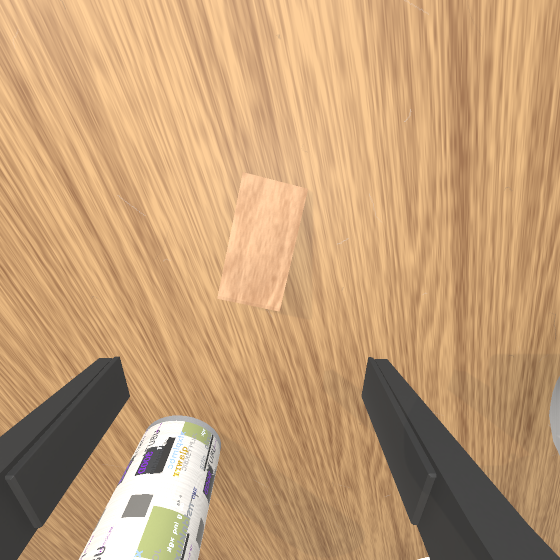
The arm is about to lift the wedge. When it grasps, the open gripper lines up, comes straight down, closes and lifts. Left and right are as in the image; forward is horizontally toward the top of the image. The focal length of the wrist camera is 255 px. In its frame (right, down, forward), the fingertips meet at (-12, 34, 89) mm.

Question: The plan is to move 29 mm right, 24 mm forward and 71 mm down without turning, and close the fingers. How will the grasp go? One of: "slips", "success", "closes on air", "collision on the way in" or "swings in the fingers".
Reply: collision on the way in

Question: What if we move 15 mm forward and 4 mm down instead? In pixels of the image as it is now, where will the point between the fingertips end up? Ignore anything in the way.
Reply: (245, 335)

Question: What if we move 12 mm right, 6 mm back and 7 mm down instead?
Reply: (279, 375)

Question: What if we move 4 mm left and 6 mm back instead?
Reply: (234, 390)

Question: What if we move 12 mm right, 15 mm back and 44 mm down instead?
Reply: (279, 338)

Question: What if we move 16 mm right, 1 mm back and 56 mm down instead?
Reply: (286, 305)

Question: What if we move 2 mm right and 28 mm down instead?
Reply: (257, 332)
